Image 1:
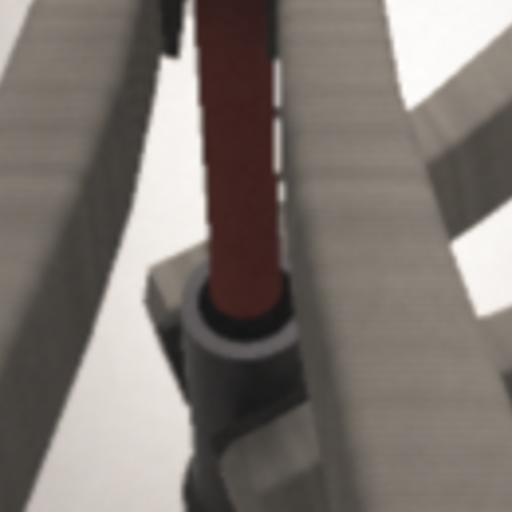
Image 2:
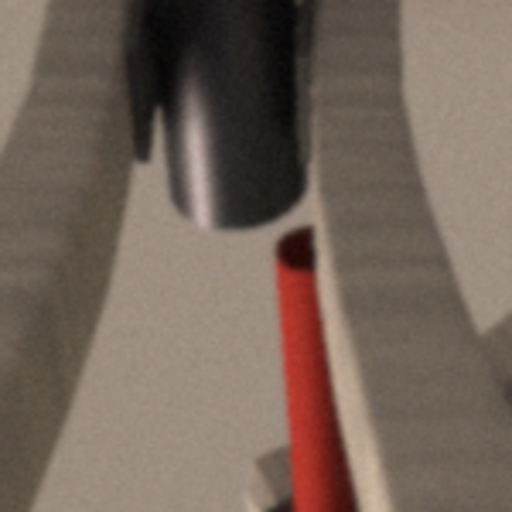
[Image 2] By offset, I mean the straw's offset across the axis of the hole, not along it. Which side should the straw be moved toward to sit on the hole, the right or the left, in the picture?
left

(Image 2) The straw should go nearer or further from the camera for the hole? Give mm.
Nearer, 1.8 mm.
